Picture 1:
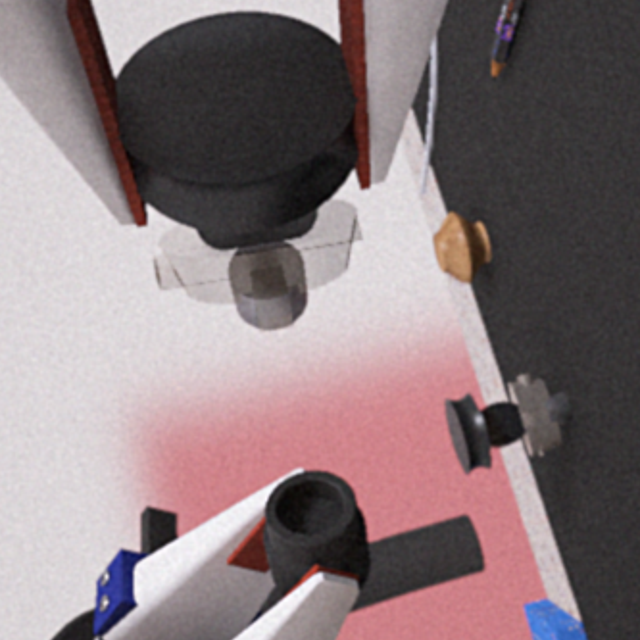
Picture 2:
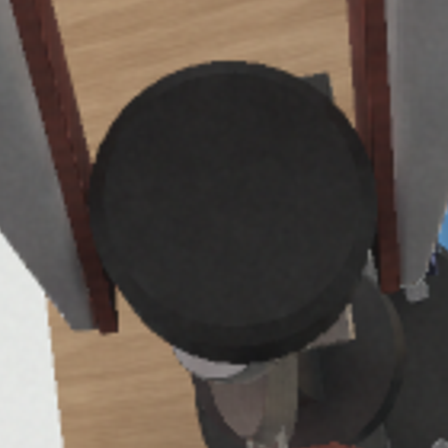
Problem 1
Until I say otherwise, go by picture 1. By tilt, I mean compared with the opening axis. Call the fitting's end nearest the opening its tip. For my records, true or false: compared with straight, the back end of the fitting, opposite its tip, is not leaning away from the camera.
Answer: True

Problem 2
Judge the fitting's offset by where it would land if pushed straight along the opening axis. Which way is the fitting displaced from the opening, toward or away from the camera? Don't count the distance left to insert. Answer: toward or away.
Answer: away
